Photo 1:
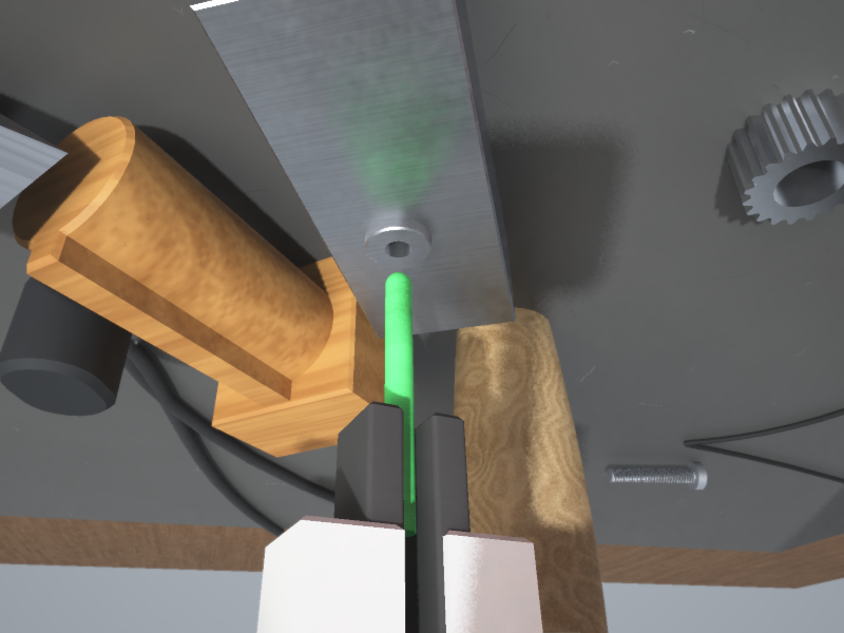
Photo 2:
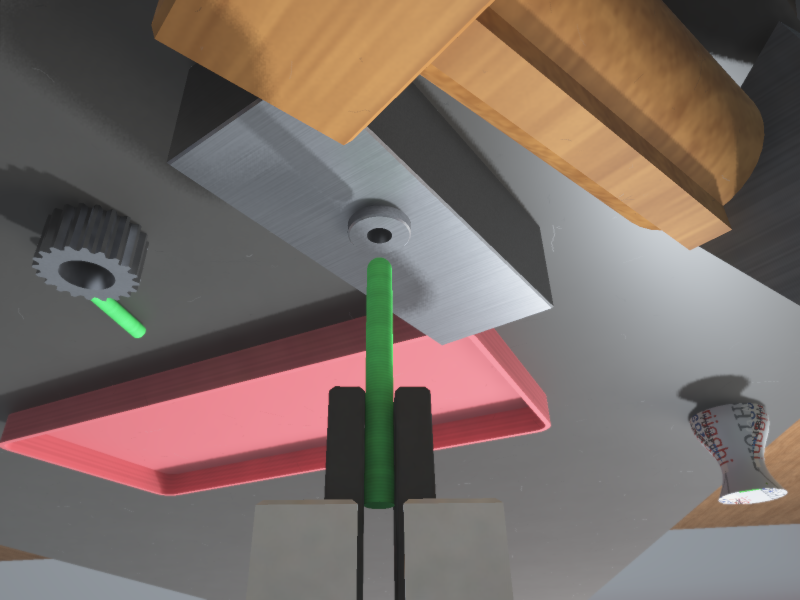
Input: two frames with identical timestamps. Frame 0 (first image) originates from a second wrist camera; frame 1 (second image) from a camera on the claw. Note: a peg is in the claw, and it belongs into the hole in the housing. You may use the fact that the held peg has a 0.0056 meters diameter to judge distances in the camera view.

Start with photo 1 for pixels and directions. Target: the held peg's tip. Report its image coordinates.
x=398, y=274
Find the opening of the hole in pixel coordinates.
x=398, y=249
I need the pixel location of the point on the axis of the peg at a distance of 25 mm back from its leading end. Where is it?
x=399, y=379
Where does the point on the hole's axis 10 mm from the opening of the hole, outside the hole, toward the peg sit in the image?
x=398, y=287
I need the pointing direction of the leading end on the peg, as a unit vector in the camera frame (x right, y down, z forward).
[-0.02, -0.85, 0.52]
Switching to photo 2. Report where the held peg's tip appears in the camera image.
x=379, y=259
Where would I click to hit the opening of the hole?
x=379, y=235
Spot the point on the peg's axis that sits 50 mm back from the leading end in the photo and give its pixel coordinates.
x=379, y=482
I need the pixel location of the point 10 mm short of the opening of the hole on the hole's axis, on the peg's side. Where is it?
x=379, y=271
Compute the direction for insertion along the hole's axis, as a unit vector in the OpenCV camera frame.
[-0.02, -0.85, 0.52]
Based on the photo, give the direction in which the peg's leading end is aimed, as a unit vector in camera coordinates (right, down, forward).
[-0.02, -0.85, 0.52]
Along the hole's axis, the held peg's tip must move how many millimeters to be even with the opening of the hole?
6.8 mm
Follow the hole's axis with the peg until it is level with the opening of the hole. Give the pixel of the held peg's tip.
x=379, y=235
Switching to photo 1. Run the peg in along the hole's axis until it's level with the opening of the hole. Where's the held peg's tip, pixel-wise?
x=398, y=249
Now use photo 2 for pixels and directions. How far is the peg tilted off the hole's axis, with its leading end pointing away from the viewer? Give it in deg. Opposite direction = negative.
0
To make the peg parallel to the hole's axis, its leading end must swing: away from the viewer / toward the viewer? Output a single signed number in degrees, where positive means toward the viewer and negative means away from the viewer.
0
